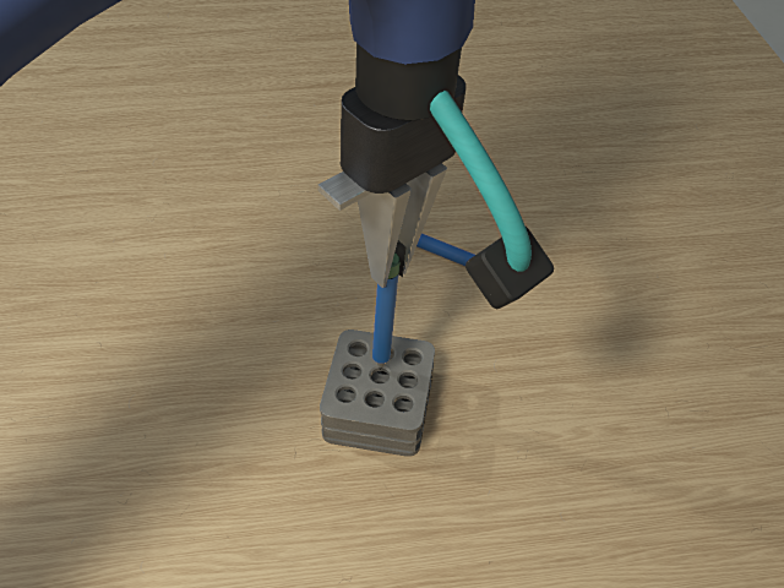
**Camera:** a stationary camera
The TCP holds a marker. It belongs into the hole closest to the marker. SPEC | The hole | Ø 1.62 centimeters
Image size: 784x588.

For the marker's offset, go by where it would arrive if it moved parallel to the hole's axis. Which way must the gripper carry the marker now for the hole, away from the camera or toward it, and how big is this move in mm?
Toward the camera, 4.7 mm.
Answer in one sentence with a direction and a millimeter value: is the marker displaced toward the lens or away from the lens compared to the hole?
It is displaced 4.7 mm away from the lens.
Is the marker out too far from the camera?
Yes
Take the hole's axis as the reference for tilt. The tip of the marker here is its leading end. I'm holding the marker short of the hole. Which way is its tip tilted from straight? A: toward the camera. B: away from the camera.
B
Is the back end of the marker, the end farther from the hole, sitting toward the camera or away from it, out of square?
Toward the camera
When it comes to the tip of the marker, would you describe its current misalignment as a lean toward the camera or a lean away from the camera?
Away
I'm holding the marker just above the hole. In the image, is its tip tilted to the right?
No
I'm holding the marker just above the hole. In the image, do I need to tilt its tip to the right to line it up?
Yes
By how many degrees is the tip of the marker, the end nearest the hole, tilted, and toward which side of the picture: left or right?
2.1° to the left
